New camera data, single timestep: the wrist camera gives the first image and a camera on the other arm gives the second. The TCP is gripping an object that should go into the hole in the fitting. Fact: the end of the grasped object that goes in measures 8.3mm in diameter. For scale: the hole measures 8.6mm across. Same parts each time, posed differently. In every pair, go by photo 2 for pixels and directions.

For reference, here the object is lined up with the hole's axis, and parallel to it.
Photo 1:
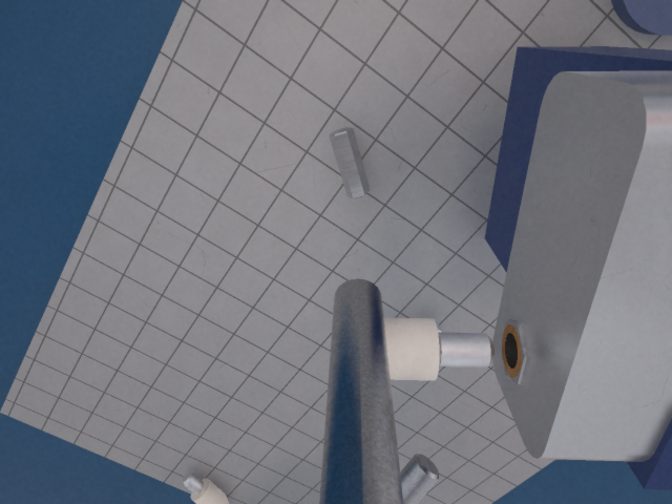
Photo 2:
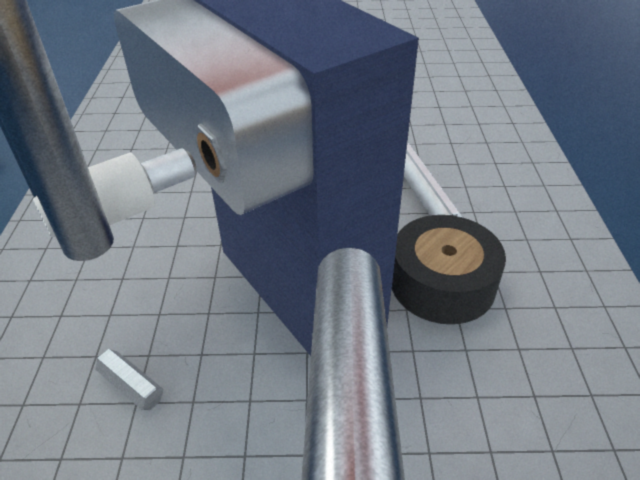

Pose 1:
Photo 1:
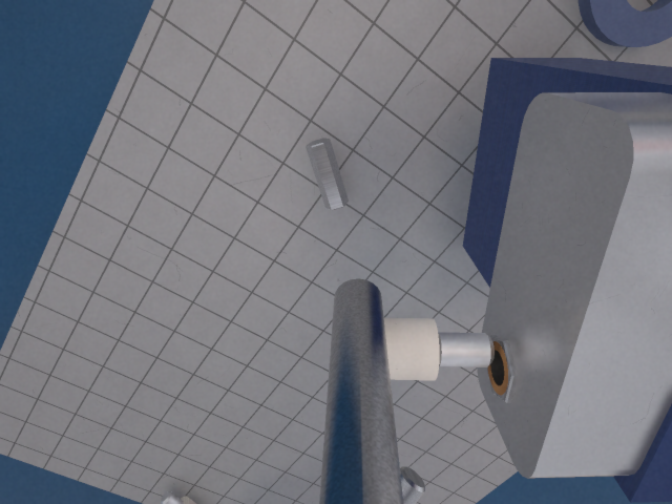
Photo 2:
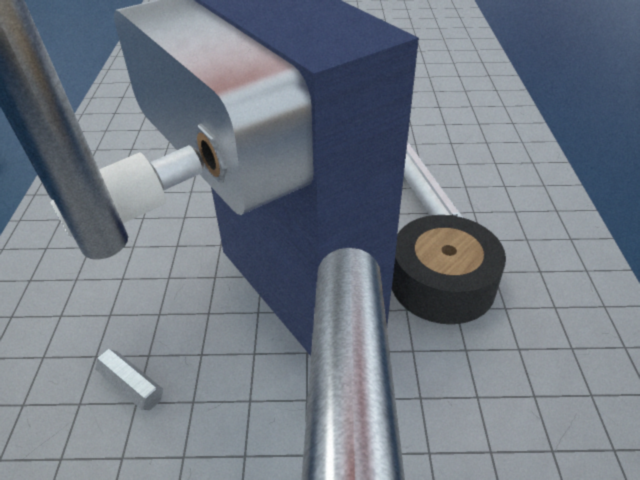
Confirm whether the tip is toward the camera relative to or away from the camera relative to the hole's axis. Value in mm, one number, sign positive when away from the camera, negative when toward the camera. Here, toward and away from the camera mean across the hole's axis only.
4.3

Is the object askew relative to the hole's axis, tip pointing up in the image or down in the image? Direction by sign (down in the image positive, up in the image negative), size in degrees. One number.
-3

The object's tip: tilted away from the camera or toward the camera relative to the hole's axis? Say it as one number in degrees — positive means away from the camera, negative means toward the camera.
-2
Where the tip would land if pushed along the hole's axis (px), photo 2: (203, 155)
